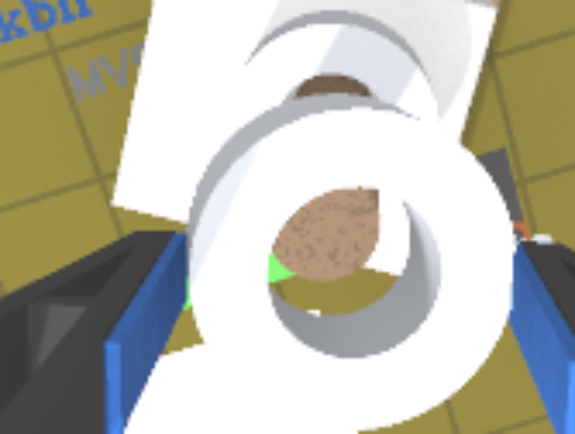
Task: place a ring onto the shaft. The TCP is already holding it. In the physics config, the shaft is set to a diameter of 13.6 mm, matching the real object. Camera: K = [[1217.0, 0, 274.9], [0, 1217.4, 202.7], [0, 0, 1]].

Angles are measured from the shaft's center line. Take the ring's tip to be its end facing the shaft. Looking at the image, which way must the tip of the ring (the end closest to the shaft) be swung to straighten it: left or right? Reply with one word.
right

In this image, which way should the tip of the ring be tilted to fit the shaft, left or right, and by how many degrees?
Right, 8.7 degrees

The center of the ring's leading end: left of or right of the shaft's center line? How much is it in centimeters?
Right, 0.14 cm

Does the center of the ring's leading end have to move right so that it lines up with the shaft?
No

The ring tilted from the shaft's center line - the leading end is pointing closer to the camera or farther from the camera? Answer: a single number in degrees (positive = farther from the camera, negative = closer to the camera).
6.3

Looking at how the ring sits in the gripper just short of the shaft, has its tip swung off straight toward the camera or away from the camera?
Its tip has swung 6.3° away from the camera.

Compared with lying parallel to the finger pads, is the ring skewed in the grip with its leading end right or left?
Left

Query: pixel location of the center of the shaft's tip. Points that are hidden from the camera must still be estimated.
(322, 226)

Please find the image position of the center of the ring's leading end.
(333, 240)

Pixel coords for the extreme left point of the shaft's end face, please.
(264, 222)

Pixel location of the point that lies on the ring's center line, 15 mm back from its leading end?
(353, 271)

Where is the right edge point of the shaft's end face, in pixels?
(380, 231)

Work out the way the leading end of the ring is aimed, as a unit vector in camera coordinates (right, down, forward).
[-0.09, -0.19, 0.98]

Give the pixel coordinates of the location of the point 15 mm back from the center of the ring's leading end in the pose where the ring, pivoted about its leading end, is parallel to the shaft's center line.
(330, 286)

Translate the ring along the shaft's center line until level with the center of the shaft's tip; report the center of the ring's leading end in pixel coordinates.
(333, 226)

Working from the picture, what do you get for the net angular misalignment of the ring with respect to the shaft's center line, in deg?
10.8°
